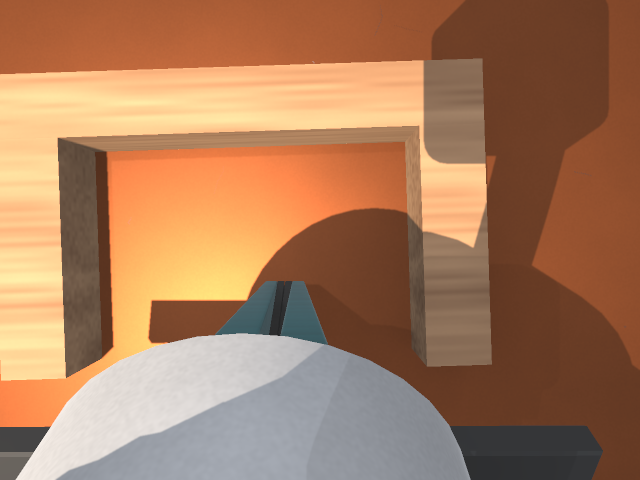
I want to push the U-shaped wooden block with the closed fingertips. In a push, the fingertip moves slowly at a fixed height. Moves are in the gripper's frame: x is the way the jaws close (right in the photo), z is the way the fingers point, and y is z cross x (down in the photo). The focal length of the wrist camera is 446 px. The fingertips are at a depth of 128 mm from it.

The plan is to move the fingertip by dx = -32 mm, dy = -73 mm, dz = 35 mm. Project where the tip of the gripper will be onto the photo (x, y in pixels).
(171, 4)

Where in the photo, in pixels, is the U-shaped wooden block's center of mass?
(245, 179)

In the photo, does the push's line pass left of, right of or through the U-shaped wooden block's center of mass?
Through it

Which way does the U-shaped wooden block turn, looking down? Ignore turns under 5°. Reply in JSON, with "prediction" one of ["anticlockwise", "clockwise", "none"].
{"prediction": "none"}
